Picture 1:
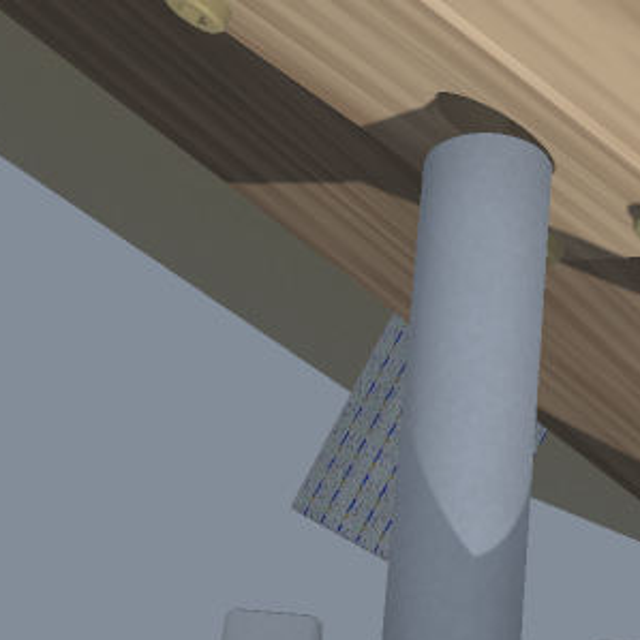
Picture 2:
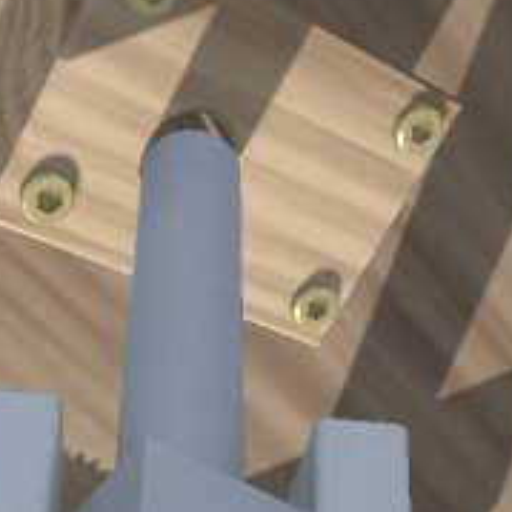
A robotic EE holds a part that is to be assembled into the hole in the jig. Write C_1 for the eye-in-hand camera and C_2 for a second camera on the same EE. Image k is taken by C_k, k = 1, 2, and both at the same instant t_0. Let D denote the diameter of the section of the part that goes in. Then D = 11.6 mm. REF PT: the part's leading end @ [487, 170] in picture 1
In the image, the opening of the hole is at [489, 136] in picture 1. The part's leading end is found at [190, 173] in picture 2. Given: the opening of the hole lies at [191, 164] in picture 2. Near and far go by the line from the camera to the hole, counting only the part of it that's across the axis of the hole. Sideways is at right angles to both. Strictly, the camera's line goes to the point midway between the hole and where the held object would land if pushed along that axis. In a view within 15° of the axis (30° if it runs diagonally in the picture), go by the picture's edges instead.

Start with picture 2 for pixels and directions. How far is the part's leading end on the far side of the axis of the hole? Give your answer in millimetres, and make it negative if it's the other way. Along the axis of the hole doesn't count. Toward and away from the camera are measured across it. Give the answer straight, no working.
-1.0
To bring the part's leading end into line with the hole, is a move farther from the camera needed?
Yes
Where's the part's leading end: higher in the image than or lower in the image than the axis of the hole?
Lower
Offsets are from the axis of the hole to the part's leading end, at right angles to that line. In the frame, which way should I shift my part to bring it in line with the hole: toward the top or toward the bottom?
top
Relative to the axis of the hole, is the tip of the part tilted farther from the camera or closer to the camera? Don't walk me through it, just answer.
Farther
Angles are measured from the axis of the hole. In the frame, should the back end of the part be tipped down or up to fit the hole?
up
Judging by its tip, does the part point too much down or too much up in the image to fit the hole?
up
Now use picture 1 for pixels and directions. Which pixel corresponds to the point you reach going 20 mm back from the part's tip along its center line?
[471, 376]
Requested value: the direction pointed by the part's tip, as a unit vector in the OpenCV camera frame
[0.09, -0.97, 0.21]
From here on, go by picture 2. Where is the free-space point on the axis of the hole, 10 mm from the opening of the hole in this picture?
[227, 193]
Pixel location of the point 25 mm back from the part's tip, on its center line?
[185, 308]
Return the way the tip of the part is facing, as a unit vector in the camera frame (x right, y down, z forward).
[0.08, -0.69, 0.72]
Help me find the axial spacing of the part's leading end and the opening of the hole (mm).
2.8
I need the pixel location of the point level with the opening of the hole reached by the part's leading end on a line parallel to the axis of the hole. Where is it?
[181, 165]
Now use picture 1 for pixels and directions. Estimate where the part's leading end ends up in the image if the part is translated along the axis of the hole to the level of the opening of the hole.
[502, 142]
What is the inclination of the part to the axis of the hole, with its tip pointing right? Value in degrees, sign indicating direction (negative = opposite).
-21.1
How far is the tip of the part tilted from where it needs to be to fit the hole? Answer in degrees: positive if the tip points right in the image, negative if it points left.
-21.1°
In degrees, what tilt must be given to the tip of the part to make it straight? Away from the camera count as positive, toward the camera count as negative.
-17.5°
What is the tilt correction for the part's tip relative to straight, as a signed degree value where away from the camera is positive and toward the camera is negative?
-17.5°
